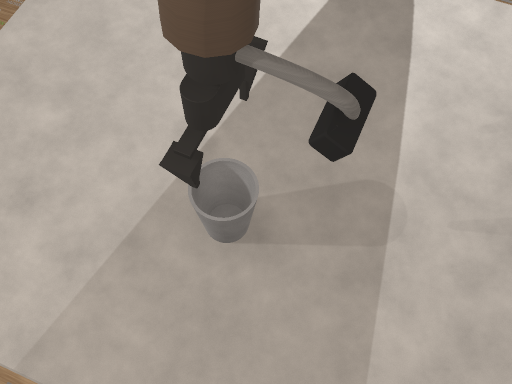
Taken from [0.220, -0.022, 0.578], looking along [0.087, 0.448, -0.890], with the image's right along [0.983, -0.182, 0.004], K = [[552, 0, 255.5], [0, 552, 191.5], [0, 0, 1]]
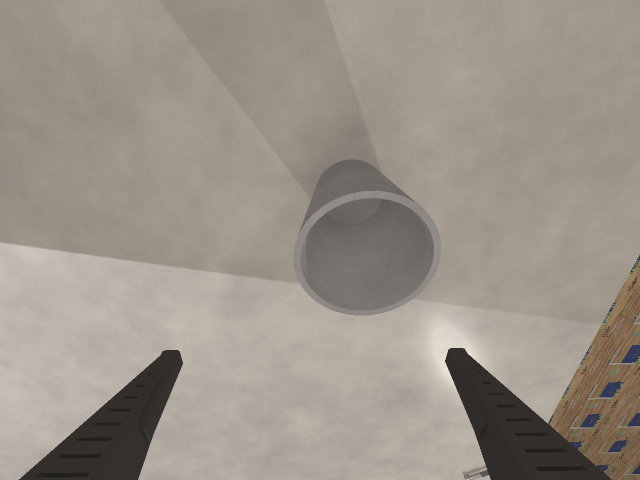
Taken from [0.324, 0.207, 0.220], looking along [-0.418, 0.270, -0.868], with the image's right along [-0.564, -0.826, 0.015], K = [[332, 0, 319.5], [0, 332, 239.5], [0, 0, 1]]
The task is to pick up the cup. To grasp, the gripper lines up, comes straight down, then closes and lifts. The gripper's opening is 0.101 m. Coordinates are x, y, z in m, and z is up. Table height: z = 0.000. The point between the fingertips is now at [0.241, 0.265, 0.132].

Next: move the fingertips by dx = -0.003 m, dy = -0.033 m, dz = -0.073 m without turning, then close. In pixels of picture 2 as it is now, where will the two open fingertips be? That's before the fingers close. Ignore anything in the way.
[275, 228] and [458, 228]

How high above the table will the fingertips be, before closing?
0.058 m

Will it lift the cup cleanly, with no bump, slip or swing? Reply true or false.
true

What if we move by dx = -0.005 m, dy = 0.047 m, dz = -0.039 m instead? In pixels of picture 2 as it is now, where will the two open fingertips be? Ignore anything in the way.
[150, 339] and [342, 338]

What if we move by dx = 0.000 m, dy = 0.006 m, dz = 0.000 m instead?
[170, 363] and [431, 361]

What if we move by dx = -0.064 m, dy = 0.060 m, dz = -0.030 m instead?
[206, 418] and [377, 416]

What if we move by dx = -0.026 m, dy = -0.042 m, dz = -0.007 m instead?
[312, 335] and [563, 334]

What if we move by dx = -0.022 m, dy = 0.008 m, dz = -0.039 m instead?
[227, 326] and [422, 325]

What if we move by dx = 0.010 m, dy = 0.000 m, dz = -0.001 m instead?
[162, 339] and [434, 337]

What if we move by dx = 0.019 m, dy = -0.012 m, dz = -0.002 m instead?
[169, 307] and [452, 306]
